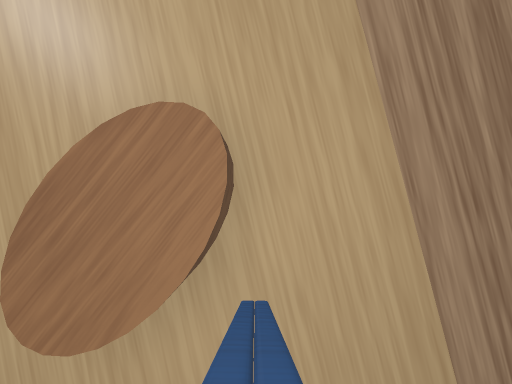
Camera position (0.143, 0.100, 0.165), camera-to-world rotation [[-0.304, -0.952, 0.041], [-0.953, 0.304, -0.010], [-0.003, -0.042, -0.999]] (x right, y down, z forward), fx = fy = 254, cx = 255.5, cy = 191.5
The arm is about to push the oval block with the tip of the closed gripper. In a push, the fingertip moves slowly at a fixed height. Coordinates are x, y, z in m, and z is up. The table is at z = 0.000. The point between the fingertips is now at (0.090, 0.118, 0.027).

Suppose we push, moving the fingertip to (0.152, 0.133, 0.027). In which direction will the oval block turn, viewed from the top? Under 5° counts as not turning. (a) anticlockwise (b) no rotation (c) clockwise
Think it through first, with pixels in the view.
The push goes from (254, 308) to (193, 205).
In the view, it goes mostly up.
The center of mass is at (133, 223). Projected to the push's height, it's at (125, 224).
The push's line passes right of the center of mass.
Pushing up, right of the center of mass, turns it counterclockwise.
Answer: a
